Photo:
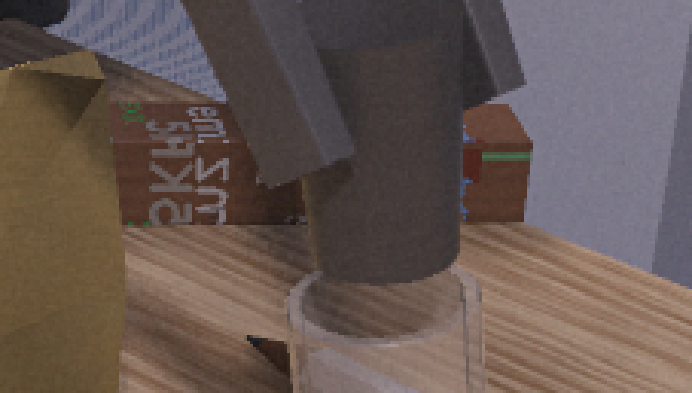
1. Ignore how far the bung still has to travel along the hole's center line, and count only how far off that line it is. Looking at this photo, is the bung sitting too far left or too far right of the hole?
It's sitting too far right.
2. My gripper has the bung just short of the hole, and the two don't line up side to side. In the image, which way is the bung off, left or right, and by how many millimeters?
Right, 1.2 mm
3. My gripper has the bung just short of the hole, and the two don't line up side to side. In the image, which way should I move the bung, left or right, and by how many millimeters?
Left, 1.2 mm
